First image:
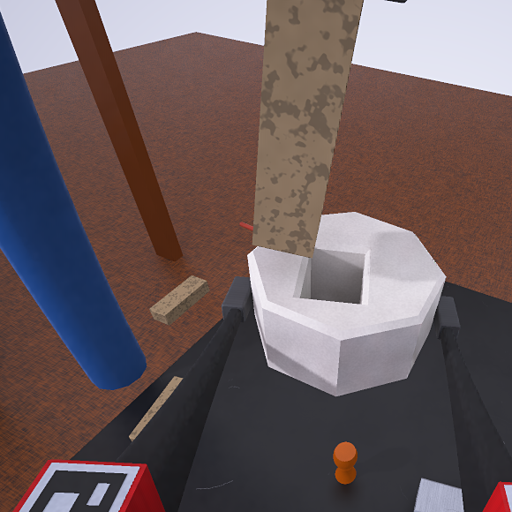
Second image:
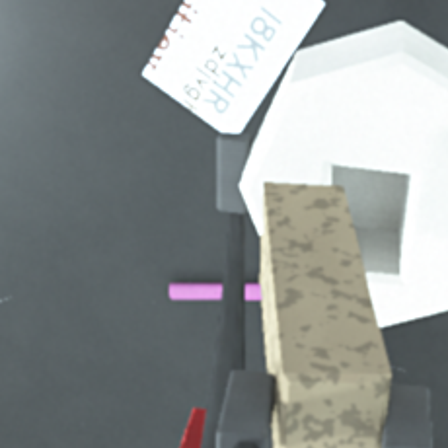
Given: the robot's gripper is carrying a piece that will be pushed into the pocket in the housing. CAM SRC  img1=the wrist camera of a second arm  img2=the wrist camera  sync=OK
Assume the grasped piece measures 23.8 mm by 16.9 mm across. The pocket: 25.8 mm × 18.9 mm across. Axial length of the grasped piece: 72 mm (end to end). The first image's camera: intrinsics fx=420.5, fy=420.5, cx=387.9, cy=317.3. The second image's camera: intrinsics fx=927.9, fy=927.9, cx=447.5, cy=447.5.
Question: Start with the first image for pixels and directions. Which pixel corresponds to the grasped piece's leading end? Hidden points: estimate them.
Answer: (289, 229)
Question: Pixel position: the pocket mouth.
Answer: (335, 270)
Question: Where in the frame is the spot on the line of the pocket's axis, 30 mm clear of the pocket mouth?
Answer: (340, 185)
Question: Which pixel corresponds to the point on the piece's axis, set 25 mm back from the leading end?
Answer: (299, 152)
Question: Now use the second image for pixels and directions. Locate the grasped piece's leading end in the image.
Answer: (300, 232)
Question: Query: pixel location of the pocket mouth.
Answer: (366, 225)
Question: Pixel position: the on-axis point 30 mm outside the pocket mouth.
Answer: (364, 284)
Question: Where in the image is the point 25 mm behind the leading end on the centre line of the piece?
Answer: (309, 290)
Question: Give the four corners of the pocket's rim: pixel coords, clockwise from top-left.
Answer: (329, 166), (413, 176), (400, 279), (322, 271)
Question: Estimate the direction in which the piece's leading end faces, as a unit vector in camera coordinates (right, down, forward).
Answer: [-0.19, -0.63, 0.75]
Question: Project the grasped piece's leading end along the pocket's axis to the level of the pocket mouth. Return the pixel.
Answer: (304, 210)
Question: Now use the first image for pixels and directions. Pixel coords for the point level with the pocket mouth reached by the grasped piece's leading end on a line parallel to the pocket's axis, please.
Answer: (290, 261)
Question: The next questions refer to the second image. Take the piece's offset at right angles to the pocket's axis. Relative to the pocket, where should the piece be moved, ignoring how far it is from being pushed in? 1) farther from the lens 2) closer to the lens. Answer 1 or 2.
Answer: 1
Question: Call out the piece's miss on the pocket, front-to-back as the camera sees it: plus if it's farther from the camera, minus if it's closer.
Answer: -1.6 mm
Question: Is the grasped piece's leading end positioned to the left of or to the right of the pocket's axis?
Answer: left
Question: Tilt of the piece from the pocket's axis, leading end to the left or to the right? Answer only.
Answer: left
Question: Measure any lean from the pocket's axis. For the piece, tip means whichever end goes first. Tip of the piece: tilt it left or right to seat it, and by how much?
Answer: Right by 8°
